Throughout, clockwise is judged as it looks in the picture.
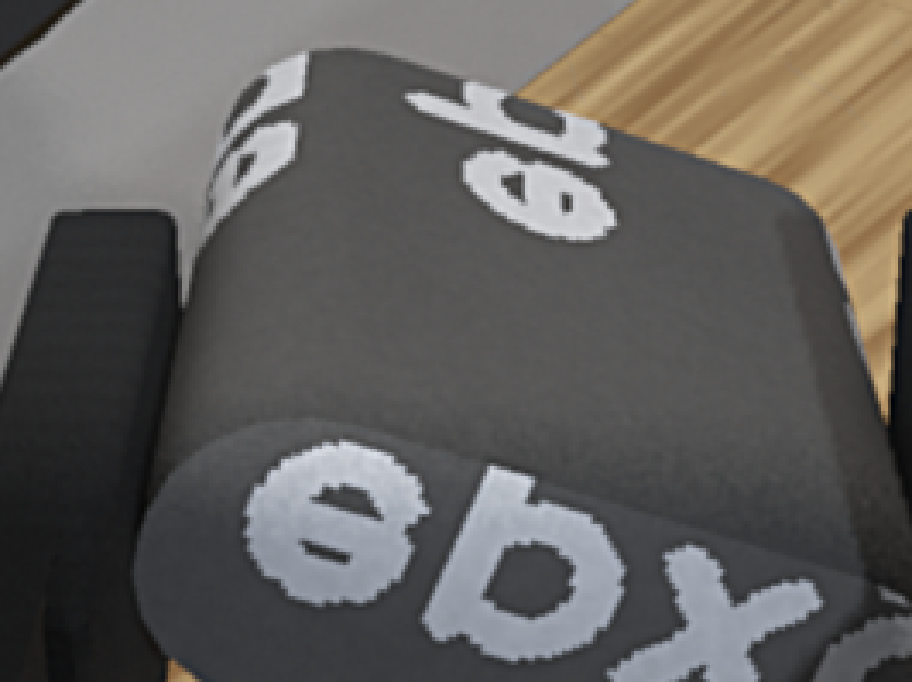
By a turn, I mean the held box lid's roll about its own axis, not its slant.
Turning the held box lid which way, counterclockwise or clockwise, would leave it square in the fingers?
Counterclockwise
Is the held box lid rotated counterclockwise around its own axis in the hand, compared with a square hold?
No
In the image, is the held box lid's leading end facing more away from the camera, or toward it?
Away
